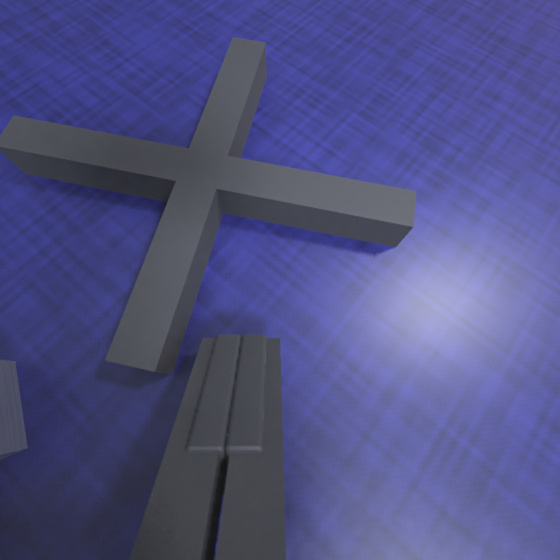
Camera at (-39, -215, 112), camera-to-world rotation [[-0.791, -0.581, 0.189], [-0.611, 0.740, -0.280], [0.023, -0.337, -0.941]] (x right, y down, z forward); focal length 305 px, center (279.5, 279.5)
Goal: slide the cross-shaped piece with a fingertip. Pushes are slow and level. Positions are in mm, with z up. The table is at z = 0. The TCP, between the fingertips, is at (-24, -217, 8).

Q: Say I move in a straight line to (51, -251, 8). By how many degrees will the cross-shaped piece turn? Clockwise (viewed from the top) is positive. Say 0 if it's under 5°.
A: 35

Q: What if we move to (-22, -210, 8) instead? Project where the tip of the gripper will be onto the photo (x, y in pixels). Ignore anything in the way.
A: (223, 368)

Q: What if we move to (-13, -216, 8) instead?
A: (214, 335)

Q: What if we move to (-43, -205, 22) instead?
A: (262, 429)
